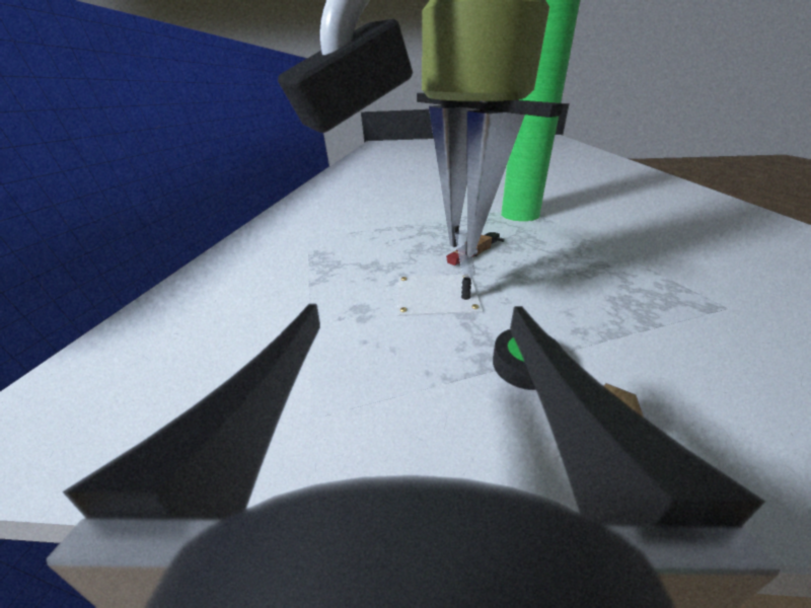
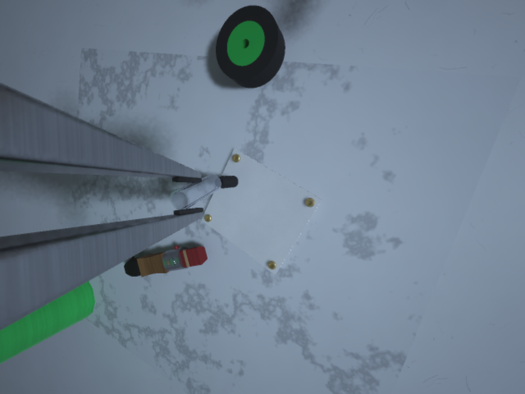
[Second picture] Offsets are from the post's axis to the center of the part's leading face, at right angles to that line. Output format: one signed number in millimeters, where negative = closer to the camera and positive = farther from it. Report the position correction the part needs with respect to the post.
-2.3
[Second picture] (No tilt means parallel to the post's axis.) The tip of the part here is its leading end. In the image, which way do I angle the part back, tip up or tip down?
Tip down
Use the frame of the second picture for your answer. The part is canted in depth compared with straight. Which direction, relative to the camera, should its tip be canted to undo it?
Toward the camera
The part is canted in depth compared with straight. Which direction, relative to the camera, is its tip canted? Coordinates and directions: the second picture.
Away from the camera
